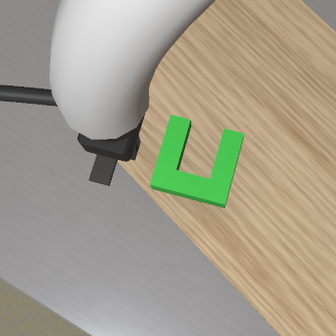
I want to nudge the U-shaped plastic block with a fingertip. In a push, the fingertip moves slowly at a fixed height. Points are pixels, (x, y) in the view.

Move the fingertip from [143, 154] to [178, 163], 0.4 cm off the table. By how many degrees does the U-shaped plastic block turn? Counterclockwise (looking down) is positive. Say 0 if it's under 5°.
0
